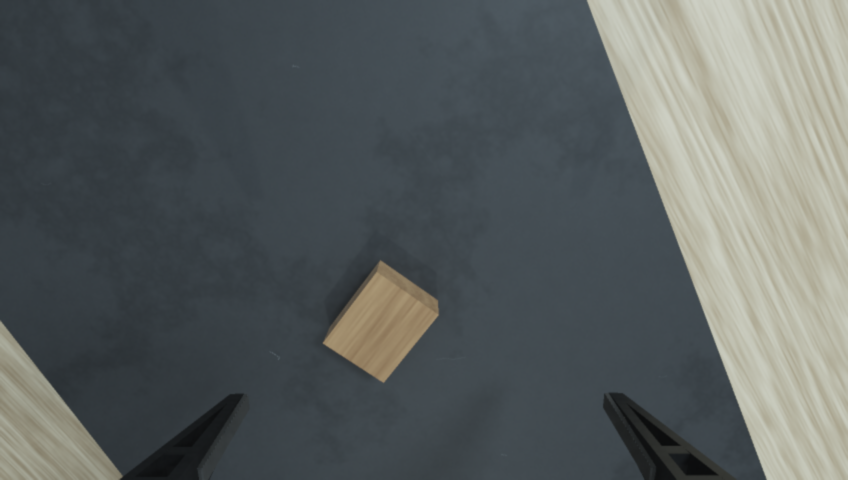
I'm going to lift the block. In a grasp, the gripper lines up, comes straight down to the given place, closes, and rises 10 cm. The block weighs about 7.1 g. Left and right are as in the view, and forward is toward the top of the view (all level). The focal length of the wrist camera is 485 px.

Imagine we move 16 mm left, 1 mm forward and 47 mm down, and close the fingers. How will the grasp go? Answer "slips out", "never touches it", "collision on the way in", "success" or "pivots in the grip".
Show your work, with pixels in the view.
Open fingertips: (249, 325) and (514, 324)
Their height above the table: 7 mm
Way in: clear.
The fingers overlap it by 6 mm from their tips.
Width at the pads: 36 mm
Once gripped, the pads press on it about 20° from head-on.
Weight: about 7.1 g
Center of mass: (381, 321), 2 mm horizontally from the middle of where it's gripped
The pads can hold that.
Answer: success

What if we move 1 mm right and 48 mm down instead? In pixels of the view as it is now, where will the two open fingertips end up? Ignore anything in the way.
(299, 324) and (560, 324)

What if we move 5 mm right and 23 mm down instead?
(288, 359) and (592, 358)

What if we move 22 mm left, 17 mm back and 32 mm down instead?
(222, 389) and (501, 388)

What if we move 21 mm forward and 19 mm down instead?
(265, 302) and (587, 301)

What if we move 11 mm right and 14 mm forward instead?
(287, 355) and (651, 353)

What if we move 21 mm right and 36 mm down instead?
(346, 339) and (626, 339)

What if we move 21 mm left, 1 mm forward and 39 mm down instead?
(227, 334) and (504, 333)

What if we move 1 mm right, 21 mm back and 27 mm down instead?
(285, 407) and (571, 406)
